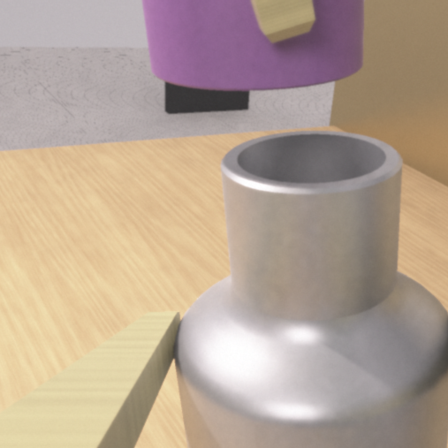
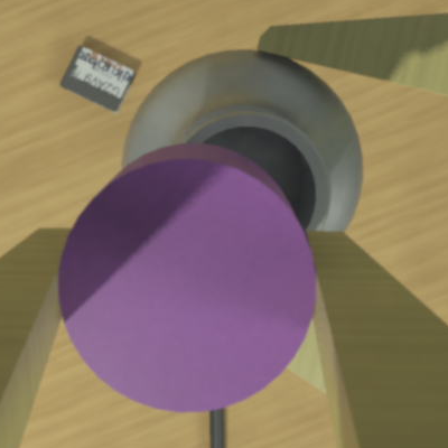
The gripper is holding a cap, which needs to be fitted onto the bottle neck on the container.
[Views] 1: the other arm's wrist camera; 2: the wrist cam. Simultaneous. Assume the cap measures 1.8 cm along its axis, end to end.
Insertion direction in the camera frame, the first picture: [0.01, 0.88, 0.48]
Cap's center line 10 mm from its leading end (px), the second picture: [189, 268]
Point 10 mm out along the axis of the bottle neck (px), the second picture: [249, 207]
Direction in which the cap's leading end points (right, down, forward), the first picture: [0.01, 0.88, 0.48]
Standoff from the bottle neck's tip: 9.9 mm
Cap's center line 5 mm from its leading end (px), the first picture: [256, 24]

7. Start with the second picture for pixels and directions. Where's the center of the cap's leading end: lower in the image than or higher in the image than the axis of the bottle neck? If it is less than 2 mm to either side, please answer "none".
Lower

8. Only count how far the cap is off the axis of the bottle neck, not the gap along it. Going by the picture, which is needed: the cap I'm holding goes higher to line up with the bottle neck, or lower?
higher
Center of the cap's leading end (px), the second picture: [192, 248]
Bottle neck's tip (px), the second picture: [246, 195]
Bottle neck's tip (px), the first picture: [311, 156]
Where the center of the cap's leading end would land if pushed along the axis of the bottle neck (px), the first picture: [263, 142]
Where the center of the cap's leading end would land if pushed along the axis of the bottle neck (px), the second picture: [195, 232]

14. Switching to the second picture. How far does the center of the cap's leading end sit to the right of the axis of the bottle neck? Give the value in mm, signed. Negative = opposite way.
-6.9
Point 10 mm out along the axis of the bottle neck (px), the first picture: [309, 74]
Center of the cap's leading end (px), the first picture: [258, 66]
